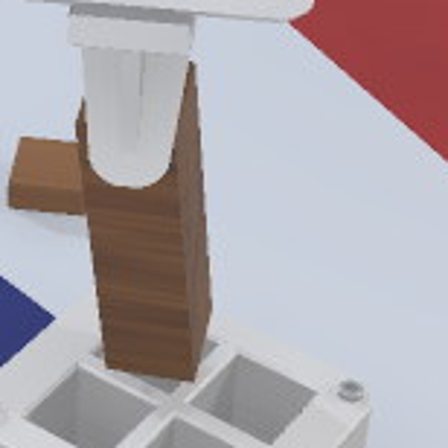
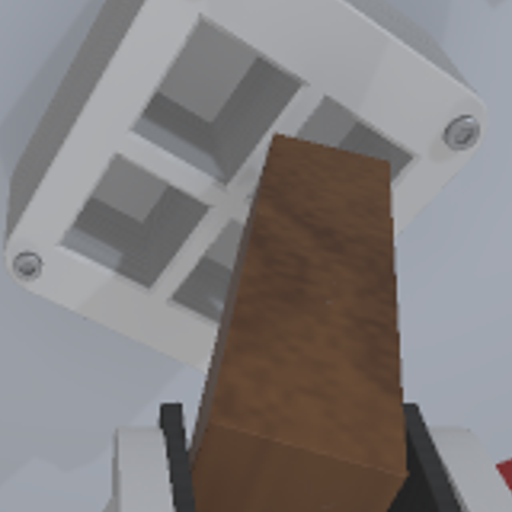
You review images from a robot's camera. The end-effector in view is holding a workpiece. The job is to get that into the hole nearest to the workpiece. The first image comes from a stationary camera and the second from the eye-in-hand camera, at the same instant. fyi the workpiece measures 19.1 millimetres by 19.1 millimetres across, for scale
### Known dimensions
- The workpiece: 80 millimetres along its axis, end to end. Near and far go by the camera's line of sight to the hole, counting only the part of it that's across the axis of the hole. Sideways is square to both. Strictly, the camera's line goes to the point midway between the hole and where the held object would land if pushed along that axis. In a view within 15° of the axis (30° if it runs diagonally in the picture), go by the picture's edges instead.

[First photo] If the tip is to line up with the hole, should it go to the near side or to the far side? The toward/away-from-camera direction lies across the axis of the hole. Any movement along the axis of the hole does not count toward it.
far side
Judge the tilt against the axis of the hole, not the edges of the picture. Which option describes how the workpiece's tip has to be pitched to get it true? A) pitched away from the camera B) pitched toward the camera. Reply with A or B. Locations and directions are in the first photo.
B
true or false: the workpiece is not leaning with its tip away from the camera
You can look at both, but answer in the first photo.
false
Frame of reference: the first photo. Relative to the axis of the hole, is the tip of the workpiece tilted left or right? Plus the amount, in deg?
5.7° right
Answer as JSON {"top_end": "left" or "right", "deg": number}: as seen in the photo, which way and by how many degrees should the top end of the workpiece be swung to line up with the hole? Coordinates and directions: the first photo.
{"top_end": "right", "deg": 5.7}
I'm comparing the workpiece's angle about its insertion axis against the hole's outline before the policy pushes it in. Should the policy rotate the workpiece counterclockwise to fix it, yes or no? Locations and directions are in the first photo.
No.
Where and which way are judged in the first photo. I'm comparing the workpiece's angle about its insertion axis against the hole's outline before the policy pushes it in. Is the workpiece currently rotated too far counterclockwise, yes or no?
Yes.
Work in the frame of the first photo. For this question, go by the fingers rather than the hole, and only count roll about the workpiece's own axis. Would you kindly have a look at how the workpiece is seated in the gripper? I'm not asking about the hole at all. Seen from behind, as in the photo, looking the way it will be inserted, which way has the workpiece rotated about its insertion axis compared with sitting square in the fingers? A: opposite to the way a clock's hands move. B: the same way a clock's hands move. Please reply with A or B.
B
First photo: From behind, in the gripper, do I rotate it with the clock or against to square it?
against
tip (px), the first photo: (159, 339)
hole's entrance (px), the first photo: (156, 346)
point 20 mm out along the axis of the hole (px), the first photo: (161, 274)
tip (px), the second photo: (311, 201)
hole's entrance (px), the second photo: (330, 180)
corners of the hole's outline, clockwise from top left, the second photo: (326, 101), (415, 159), (334, 249), (249, 200)
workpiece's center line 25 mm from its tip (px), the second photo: (303, 269)
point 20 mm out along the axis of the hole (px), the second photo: (357, 242)
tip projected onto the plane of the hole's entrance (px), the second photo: (304, 184)
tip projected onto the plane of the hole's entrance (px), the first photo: (158, 360)
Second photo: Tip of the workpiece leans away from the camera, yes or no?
Yes
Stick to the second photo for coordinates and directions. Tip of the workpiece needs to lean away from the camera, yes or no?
No
